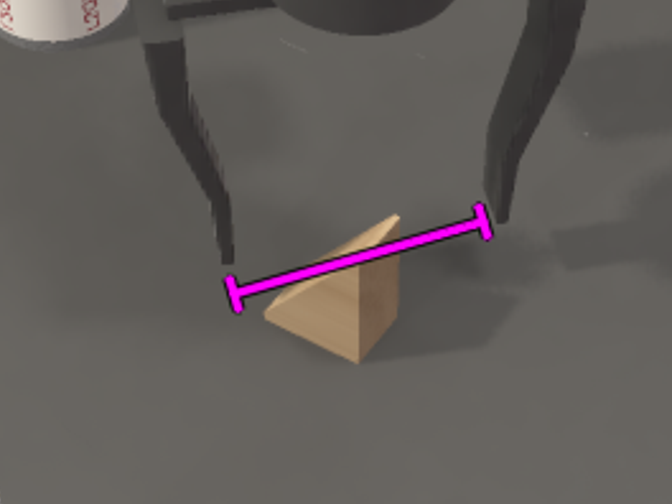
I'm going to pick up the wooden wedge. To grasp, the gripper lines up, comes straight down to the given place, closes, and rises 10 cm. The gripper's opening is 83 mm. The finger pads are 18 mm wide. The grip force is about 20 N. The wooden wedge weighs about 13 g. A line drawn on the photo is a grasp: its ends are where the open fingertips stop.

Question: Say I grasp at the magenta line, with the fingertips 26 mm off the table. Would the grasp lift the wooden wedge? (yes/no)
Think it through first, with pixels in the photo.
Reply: Open fingertips: [233, 294] and [483, 221]
Way in: clear.
The fingers overlap it by 19 mm from their tips.
Width at the pads: 29 mm
Once gripped, the pads press on it about 15° from head-on.
Weight: about 13 g
Center of mass: [344, 290], 7 mm horizontally from the middle of where it's gripped
The pads can hold that.
Answer: yes
